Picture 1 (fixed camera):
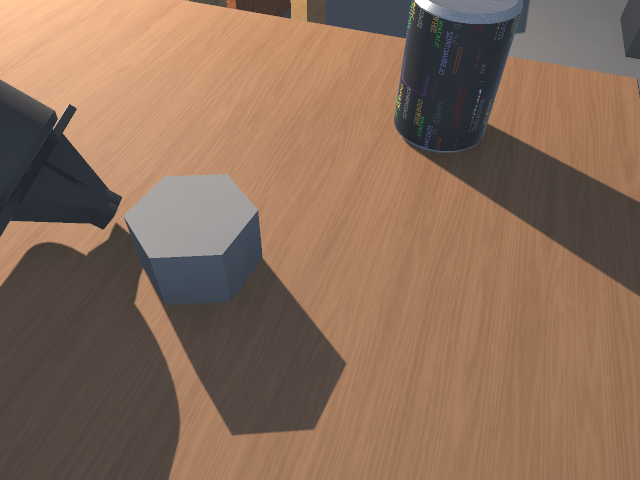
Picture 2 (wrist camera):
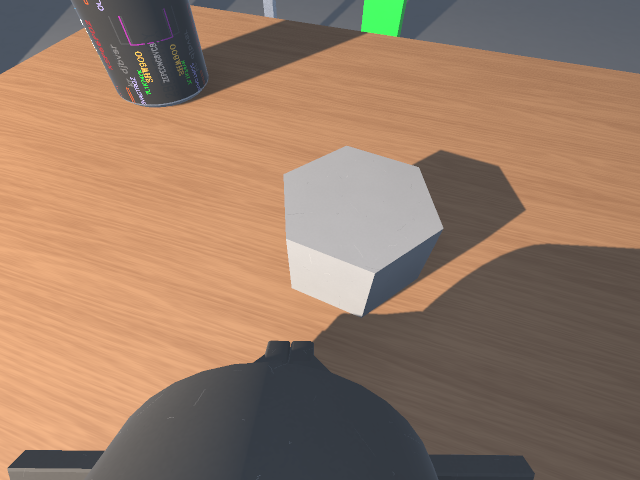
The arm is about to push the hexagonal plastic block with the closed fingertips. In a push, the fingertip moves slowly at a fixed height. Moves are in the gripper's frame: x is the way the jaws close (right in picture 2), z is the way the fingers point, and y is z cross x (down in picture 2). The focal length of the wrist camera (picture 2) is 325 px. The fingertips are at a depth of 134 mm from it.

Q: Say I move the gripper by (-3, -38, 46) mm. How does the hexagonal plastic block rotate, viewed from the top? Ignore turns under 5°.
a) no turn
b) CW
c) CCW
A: b
